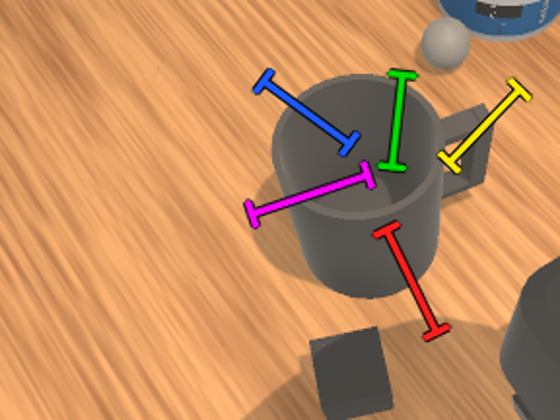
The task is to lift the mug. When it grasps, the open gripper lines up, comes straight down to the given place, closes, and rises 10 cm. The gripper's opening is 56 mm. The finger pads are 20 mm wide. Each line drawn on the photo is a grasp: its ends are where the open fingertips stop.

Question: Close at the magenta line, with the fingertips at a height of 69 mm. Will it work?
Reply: Yes
